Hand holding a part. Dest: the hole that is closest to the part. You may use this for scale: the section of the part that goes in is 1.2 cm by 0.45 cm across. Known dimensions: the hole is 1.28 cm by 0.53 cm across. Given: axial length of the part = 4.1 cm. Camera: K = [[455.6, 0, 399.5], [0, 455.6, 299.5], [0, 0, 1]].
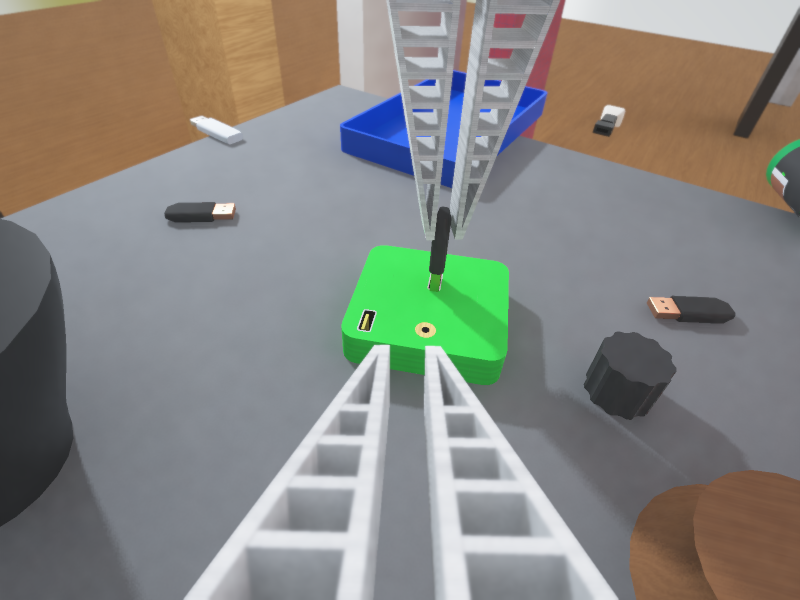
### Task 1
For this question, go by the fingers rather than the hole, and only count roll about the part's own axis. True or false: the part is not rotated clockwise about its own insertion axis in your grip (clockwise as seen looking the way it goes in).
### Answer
False
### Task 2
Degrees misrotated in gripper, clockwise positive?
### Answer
+15°
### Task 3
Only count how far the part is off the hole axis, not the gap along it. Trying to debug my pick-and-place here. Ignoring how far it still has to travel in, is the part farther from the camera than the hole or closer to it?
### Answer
Closer
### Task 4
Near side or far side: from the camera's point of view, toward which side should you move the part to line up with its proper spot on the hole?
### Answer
Far side
